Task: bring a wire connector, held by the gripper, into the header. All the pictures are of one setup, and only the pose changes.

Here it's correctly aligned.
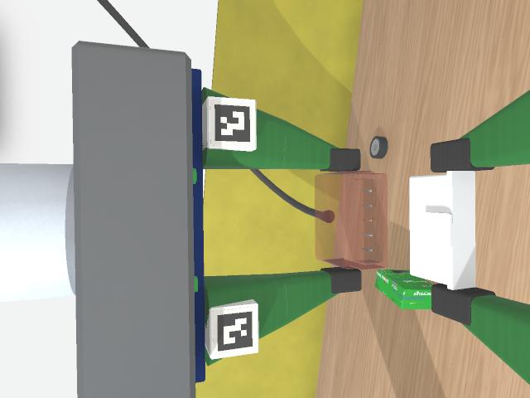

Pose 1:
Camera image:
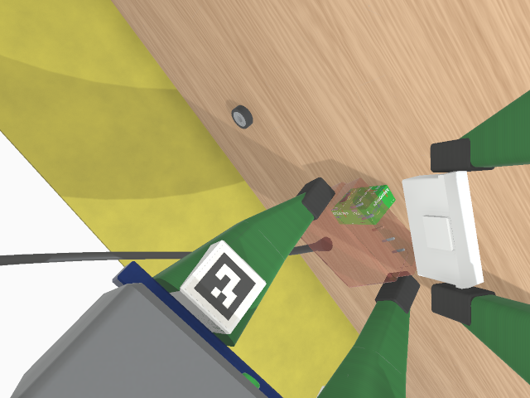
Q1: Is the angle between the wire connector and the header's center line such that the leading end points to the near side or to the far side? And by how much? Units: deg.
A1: 13° to the far side

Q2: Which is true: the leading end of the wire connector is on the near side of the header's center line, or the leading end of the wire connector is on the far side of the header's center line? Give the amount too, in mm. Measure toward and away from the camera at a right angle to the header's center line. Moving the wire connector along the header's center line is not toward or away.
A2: 1.8 mm to the far side

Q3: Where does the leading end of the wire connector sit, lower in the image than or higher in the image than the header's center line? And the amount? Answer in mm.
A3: 2.9 mm lower
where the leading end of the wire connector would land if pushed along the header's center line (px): (392, 232)
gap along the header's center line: 11.6 mm
